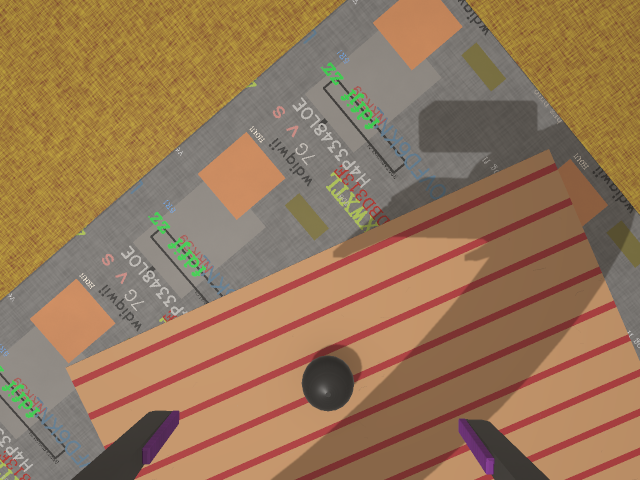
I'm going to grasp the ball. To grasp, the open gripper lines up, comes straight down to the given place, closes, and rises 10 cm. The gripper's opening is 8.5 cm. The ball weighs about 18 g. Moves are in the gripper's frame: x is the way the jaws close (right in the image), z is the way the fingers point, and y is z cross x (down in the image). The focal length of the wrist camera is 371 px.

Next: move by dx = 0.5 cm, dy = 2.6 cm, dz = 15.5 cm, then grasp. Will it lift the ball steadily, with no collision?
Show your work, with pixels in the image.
Open fingertips: (269, 342) and (386, 345)
Their height above the table: 2.4 cm
Way in: clear.
Between the pads: nothing. They close 1.0 cm to the side of it.
Answer: No.
